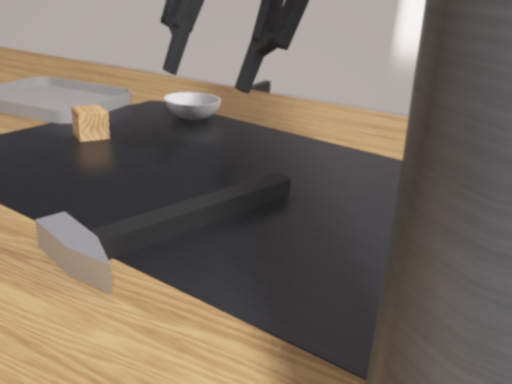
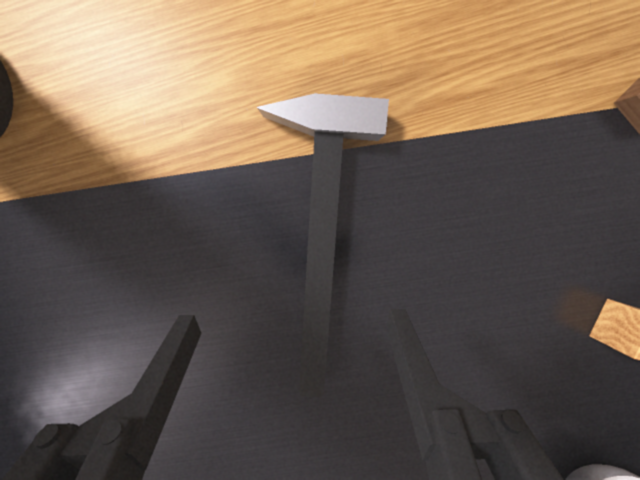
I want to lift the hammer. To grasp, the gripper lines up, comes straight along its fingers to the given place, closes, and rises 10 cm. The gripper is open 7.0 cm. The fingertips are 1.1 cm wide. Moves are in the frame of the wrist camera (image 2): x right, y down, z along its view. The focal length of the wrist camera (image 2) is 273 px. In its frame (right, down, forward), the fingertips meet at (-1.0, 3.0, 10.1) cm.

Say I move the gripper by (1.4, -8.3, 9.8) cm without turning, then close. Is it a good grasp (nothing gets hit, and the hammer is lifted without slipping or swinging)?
Yes.
